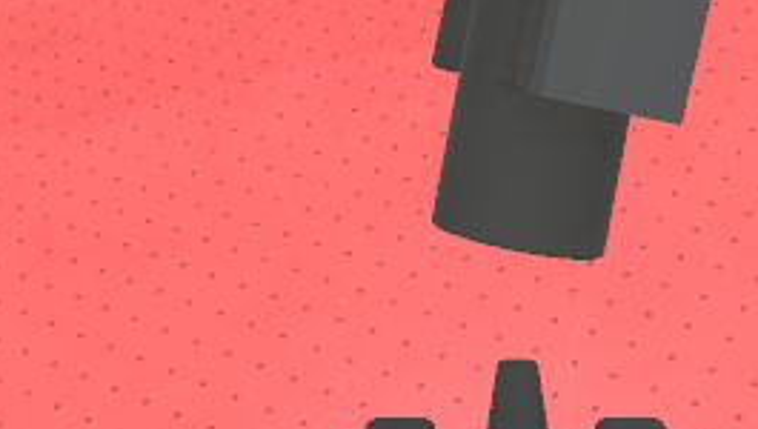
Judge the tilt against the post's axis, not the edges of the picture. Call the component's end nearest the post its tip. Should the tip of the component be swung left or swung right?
It should be swung right.
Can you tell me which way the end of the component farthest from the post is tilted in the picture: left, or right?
Right
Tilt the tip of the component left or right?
Right
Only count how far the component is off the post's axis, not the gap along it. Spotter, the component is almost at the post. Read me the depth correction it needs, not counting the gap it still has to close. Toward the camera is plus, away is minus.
+4 mm
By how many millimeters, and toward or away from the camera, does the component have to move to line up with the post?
4 mm toward the camera.
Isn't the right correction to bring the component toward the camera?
Yes
